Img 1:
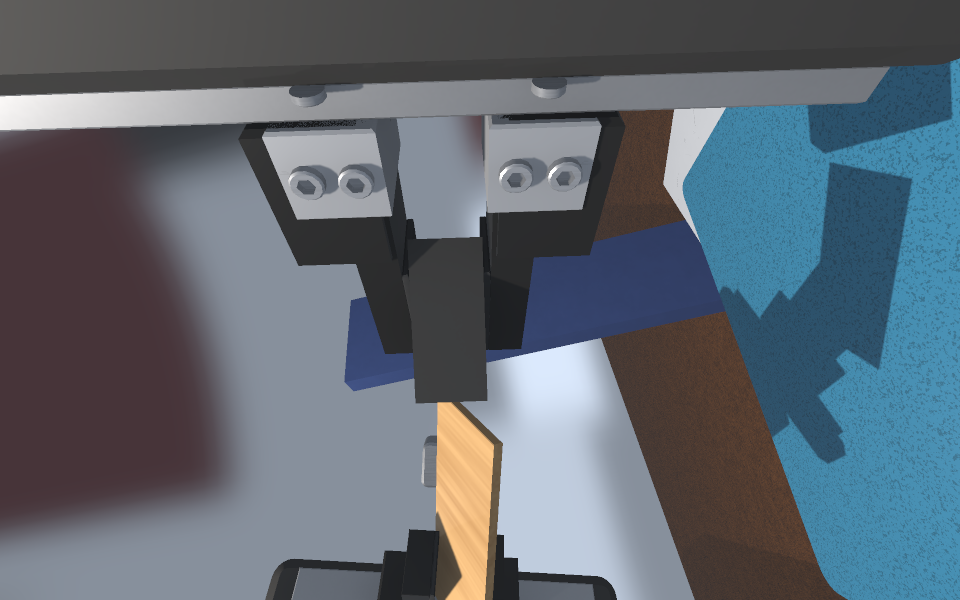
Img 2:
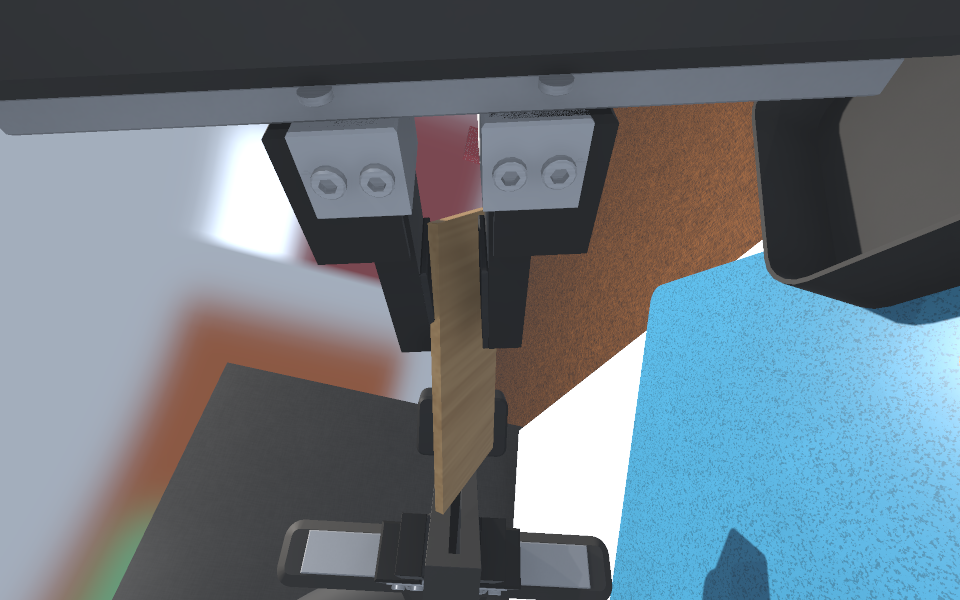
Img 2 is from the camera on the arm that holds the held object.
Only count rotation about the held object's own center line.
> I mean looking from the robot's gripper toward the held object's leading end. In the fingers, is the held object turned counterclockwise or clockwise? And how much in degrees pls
clockwise, 28.6°
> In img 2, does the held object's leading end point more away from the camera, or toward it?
away
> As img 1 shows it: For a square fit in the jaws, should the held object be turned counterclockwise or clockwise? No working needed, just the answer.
clockwise
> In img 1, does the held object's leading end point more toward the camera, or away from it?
toward
